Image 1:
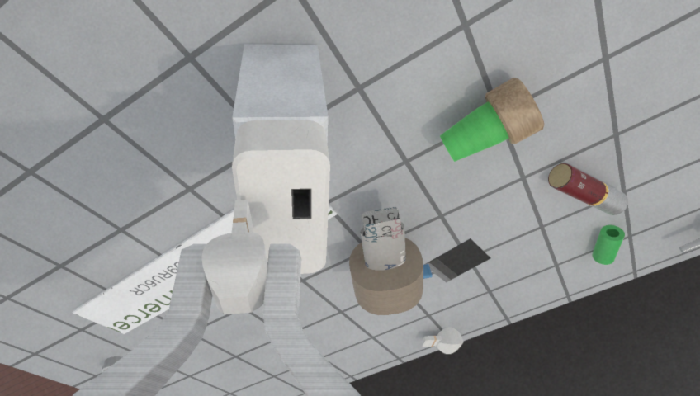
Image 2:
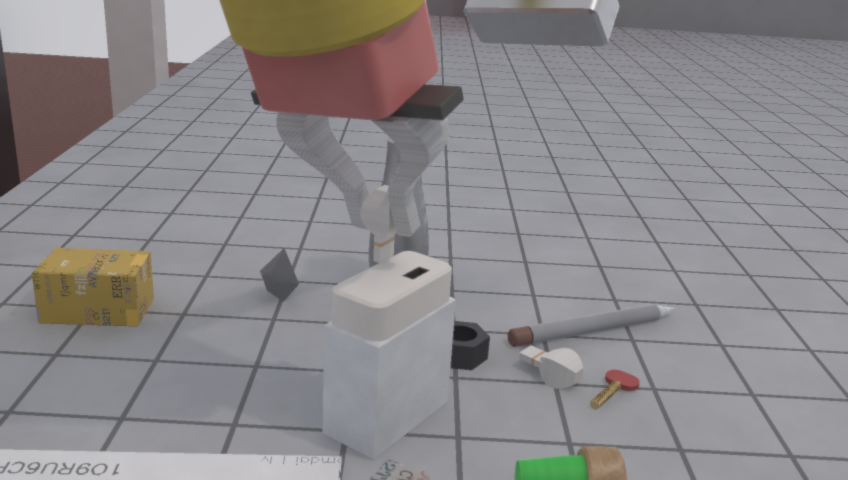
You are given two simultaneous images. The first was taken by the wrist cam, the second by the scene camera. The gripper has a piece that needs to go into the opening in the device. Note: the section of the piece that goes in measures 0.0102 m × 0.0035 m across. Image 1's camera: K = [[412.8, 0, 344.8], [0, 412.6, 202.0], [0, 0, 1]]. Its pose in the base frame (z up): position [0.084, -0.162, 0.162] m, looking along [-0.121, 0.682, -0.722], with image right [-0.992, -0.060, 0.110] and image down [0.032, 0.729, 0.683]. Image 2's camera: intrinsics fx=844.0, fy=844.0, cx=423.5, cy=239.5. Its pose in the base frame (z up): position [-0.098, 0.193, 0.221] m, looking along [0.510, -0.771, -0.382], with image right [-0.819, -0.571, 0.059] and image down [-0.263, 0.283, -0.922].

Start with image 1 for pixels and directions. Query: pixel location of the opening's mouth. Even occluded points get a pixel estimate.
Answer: (301, 204)
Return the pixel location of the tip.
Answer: (244, 212)
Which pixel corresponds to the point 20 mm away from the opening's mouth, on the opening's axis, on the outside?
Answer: (304, 256)
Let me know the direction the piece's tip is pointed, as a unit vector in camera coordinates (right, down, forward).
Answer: [-0.11, -0.68, 0.72]
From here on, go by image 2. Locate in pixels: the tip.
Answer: (383, 258)
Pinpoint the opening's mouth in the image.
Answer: (416, 272)
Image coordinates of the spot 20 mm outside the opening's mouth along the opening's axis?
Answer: (418, 229)
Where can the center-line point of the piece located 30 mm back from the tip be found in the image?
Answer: (386, 192)
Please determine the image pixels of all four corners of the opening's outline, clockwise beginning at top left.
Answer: (403, 275), (419, 267), (428, 270), (412, 279)
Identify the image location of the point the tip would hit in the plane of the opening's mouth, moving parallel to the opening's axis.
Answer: (383, 262)
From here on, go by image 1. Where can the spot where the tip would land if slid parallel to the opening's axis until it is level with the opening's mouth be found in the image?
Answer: (244, 207)
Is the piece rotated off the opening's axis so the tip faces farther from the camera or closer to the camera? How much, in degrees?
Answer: 0°
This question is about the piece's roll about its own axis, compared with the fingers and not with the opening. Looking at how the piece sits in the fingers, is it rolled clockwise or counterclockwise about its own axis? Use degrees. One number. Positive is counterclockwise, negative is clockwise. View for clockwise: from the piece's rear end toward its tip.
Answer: -1
